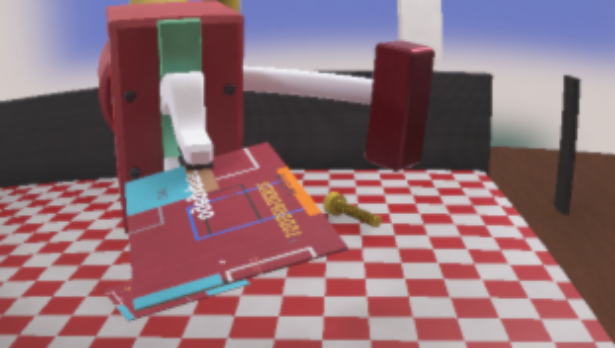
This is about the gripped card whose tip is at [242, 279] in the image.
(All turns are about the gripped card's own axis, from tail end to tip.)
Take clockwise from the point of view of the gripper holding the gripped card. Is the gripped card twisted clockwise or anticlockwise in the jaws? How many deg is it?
clockwise, 13°

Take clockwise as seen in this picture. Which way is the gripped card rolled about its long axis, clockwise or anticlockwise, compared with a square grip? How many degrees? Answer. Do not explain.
anticlockwise, 13°

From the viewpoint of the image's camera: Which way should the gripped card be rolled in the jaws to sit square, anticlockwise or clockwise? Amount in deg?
clockwise, 13°
